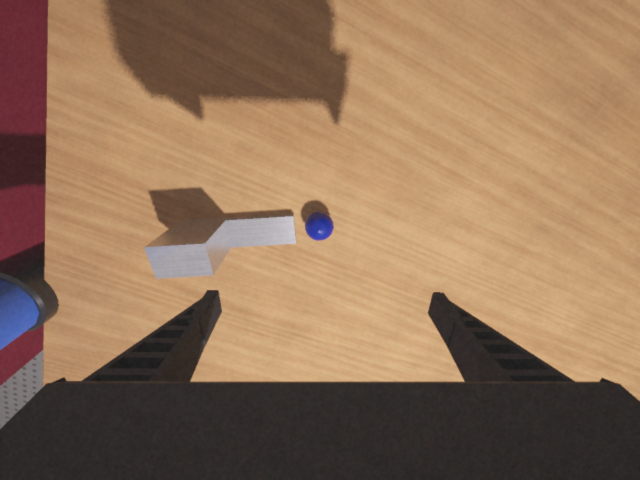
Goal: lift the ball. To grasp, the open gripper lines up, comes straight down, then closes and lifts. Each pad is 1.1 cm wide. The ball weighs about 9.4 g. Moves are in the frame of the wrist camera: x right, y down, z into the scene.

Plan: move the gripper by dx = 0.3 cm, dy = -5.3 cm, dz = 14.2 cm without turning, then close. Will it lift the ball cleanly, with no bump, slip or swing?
Yes

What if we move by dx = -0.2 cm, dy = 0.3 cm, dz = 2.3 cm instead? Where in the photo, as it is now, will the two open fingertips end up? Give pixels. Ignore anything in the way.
[232, 297] and [410, 299]

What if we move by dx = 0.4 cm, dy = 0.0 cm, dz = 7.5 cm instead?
[261, 279] and [396, 280]

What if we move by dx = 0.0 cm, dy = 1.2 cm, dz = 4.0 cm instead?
[243, 304] and [404, 306]

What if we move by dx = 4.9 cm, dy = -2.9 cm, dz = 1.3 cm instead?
[317, 244] and [505, 247]
